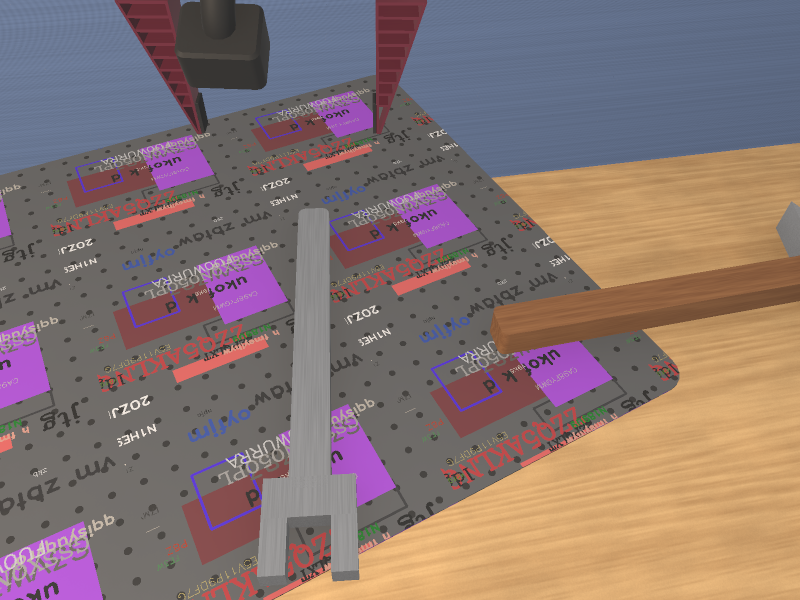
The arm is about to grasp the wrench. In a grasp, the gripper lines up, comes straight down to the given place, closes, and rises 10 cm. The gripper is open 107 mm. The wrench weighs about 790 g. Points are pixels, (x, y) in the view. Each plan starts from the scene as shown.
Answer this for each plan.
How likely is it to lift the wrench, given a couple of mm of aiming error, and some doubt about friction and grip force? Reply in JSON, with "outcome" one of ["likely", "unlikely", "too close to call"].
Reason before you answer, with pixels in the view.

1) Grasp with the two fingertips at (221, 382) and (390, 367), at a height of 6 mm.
Way in: clear.
The fingers overlap it by 8 mm from their tips.
Width at the pads: 23 mm
Once gripped, the pads press on it head-on.
Weight: about 790 g
Center of mass: (312, 375), 1 mm horizontally from the middle of where it's gripped
The pads can hold that.
Answer: {"outcome": "likely"}

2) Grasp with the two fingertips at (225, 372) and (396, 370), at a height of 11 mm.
Way in: clear.
The fingers overlap it by 3 mm from their tips.
Width at the pads: 23 mm
Once gripped, the pads press on it head-on.
Weight: about 790 g
Center of mass: (312, 375), 1 mm horizontally from the middle of where it's gripped
The pads can hold that.
Answer: {"outcome": "likely"}

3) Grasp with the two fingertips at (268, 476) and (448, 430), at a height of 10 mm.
Way in: a finger hits the wrench at (266, 483).
Answer: {"outcome": "unlikely"}

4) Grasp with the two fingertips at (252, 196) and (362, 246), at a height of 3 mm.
Way in: clear.
The fingers overlap it by 10 mm from their tips.
They meet a corner or a slope.
That's too steep for friction to hold.
Answer: {"outcome": "unlikely"}

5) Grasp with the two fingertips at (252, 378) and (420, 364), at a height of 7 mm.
Way in: clear.
The fingers overlap it by 6 mm from their tips.
Width at the pads: 22 mm
Once gripped, the pads press on it head-on.
Weight: about 790 g
Center of mass: (312, 375), 1 mm horizontally from the middle of where it's gripped
The pads can hold that.
Answer: {"outcome": "likely"}
